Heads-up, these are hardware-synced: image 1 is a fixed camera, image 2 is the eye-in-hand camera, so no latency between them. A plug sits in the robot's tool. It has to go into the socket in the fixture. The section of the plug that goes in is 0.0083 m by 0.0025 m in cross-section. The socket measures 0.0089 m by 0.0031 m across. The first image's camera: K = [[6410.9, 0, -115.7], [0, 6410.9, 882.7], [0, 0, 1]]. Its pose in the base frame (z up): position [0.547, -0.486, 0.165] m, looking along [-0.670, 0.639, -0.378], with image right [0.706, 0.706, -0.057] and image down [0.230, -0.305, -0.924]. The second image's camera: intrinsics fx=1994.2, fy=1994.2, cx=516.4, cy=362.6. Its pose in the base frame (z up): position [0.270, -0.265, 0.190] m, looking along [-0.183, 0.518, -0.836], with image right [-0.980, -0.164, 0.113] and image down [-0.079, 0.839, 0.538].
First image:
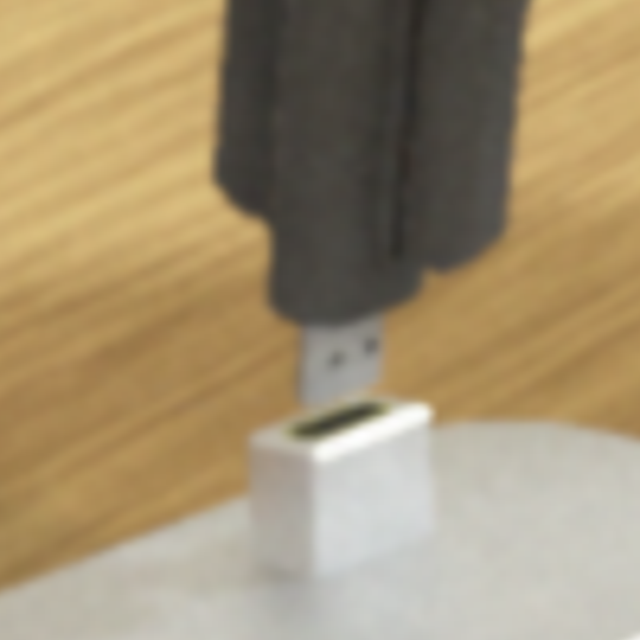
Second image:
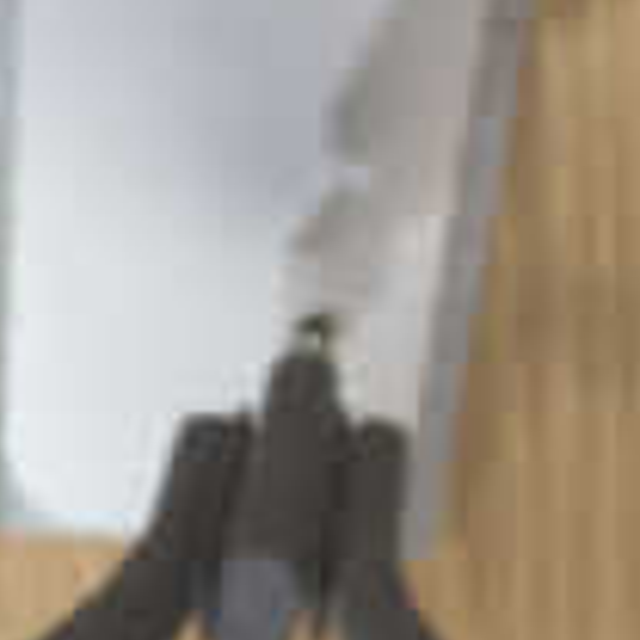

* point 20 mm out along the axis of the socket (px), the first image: (329, 152)
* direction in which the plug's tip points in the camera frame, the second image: [0.03, -0.52, 0.85]
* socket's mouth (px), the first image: (338, 421)

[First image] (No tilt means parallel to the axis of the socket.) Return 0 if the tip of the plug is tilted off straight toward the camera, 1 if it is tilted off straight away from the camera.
1

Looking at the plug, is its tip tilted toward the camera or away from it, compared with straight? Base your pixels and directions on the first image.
away
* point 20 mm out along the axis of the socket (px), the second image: (315, 471)
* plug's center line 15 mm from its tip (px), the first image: (353, 195)
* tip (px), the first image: (336, 390)
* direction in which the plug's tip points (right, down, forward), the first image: [-0.05, 0.88, 0.47]
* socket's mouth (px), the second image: (310, 355)

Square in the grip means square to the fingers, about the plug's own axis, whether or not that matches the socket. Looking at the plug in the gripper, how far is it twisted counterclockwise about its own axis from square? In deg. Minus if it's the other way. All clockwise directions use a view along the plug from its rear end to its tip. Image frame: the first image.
-8
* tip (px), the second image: (310, 367)
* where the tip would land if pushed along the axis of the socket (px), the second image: (310, 354)
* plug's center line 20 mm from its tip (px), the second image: (285, 483)
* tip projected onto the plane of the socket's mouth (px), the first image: (337, 421)
